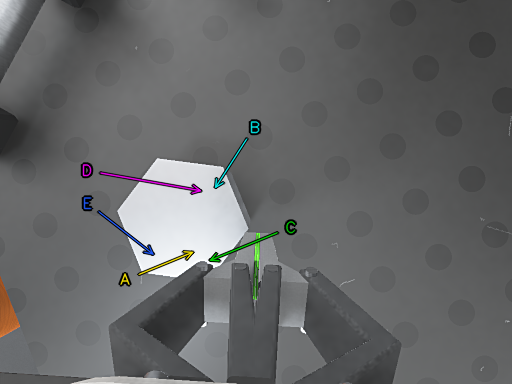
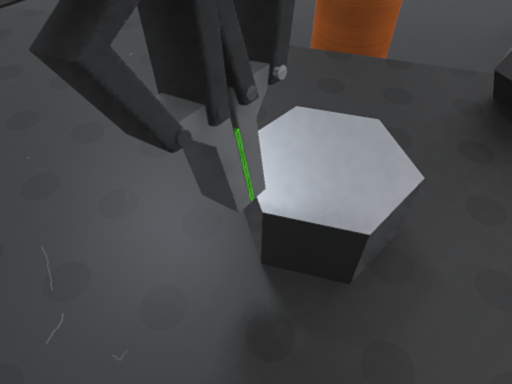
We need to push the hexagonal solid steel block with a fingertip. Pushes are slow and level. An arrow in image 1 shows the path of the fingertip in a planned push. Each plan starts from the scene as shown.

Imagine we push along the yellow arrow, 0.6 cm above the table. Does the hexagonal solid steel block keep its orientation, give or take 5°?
No

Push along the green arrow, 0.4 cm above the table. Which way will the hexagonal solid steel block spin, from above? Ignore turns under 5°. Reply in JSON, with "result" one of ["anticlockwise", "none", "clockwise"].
{"result": "clockwise"}

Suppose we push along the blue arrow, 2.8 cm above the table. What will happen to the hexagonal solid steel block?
It slides, and turns counterclockwise by about 15° (seen from above).
